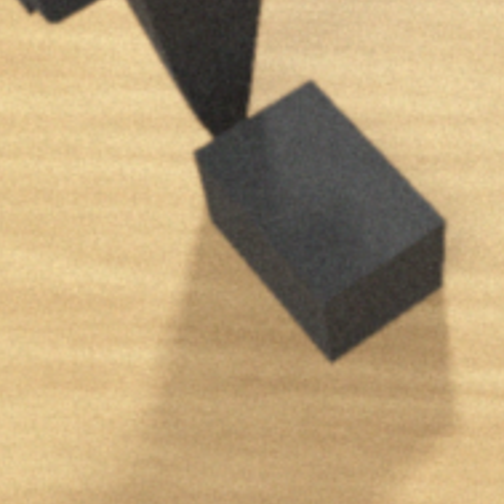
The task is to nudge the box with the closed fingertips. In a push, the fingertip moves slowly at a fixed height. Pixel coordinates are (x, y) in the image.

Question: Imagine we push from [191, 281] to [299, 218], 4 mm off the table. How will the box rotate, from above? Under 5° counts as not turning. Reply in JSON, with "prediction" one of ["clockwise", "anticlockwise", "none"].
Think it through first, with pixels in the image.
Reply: In the image, it goes mostly right.
The center of mass is at [321, 220]. Projected to the push's height, it's at [324, 247].
The push's line passes above the center of mass.
Pushing right, above the center of mass, turns it clockwise.
Answer: {"prediction": "clockwise"}
